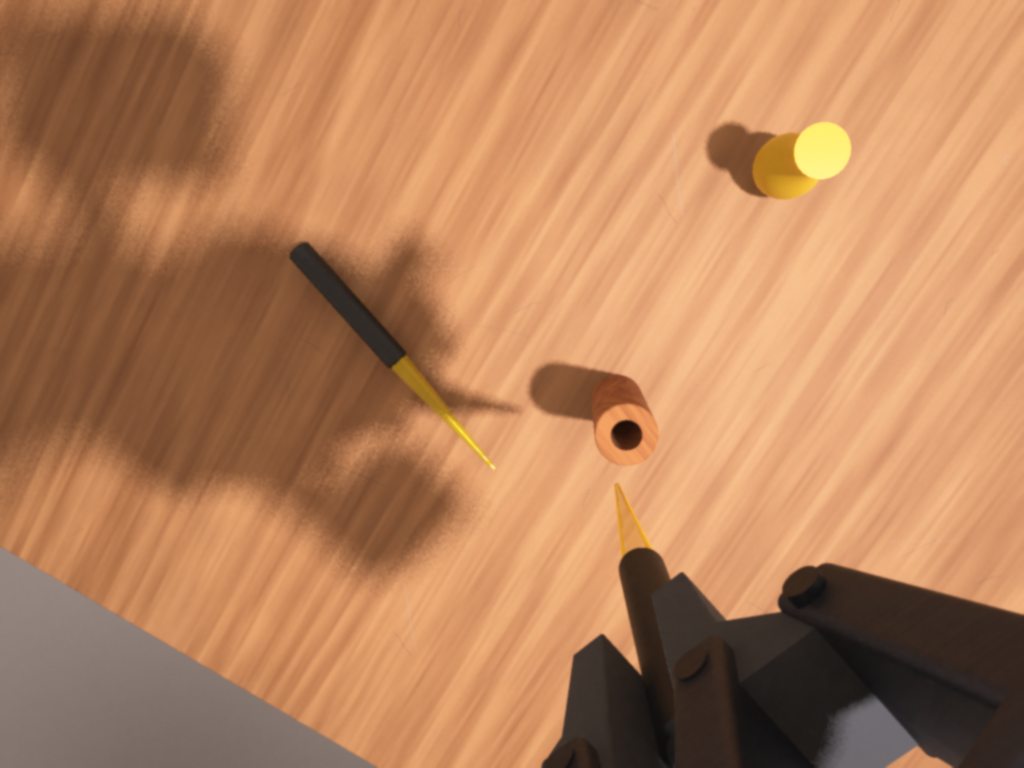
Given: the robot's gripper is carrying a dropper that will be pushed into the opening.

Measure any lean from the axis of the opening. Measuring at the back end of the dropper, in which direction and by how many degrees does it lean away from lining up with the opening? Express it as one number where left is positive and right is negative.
-2°

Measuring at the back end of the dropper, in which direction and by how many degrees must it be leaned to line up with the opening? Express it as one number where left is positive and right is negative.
+2°

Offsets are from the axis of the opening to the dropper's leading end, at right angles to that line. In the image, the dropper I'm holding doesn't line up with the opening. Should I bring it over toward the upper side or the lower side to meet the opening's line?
upper

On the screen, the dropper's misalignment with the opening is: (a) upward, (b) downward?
(b) downward

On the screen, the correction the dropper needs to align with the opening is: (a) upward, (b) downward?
(a) upward

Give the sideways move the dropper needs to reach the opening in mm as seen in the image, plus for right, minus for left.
+4 mm

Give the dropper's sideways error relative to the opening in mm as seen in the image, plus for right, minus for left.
-4 mm
